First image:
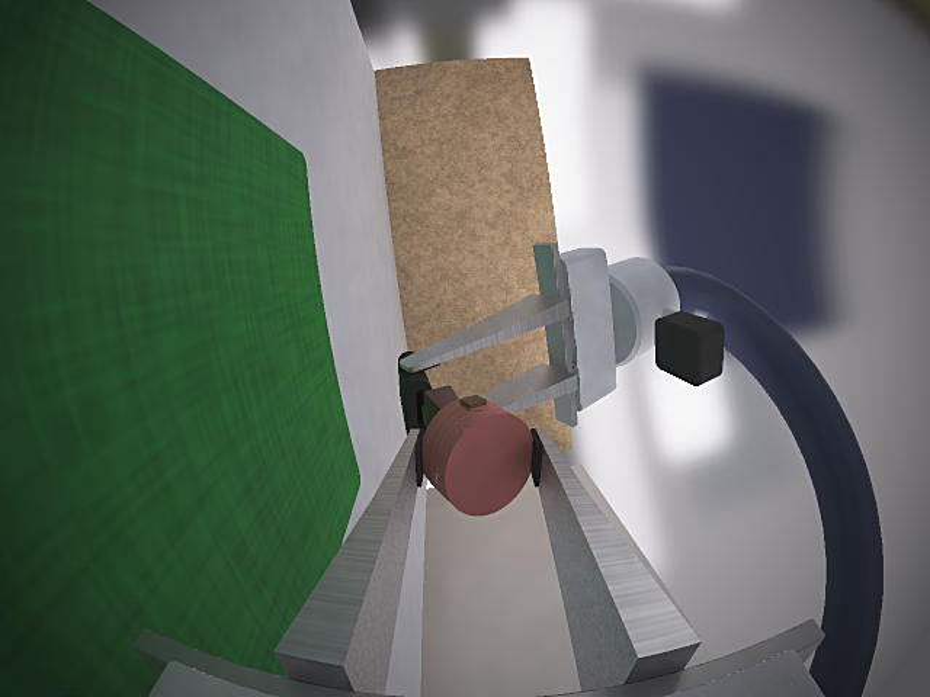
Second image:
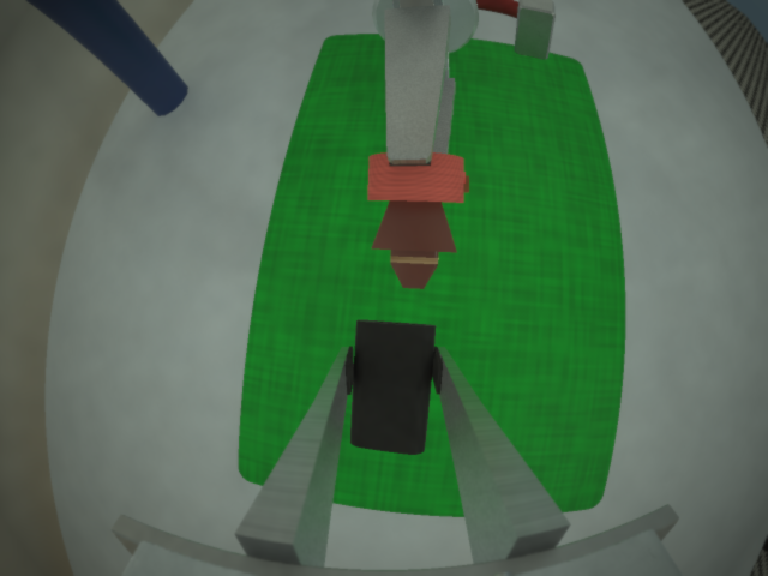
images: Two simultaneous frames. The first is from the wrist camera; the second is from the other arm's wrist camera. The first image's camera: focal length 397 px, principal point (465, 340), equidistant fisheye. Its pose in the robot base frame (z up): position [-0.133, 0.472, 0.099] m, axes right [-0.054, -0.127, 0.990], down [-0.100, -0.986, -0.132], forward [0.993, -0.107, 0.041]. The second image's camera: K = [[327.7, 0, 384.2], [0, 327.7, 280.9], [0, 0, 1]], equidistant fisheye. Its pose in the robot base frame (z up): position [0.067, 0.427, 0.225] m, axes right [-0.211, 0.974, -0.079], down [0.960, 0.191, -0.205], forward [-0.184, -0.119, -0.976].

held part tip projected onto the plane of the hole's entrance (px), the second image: (410, 324)
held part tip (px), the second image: (413, 288)
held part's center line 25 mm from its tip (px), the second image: (415, 231)
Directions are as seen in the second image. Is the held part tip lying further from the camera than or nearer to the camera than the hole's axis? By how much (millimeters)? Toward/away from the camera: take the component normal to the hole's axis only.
nearer, 0.8 mm
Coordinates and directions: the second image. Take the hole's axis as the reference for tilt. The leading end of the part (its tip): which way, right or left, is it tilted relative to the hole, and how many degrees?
Right, 2°
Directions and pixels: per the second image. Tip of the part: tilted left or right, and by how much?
Right by 2°
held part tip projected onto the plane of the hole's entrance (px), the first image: (420, 401)
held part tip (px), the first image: (424, 414)
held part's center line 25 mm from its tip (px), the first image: (449, 434)
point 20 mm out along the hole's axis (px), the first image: (425, 427)
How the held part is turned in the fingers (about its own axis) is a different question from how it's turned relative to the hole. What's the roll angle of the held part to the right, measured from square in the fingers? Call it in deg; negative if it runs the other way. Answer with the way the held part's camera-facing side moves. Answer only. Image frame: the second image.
4
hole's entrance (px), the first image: (420, 410)
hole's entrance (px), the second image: (399, 323)
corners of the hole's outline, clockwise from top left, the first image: (415, 391), (423, 391), (425, 429), (418, 429)
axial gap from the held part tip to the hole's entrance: 16.0 mm
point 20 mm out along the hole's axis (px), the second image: (402, 278)
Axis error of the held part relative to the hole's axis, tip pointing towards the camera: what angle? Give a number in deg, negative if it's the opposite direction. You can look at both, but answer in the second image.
-17
